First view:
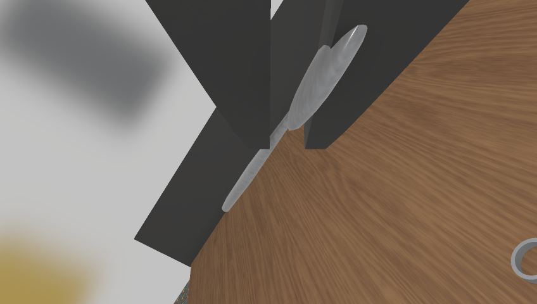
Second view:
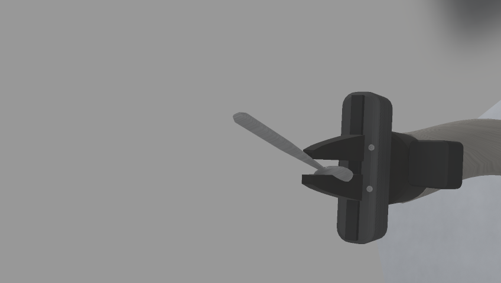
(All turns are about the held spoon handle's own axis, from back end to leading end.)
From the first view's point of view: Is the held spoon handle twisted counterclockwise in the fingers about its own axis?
No
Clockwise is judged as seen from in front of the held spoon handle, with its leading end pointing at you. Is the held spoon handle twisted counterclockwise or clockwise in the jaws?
Counterclockwise
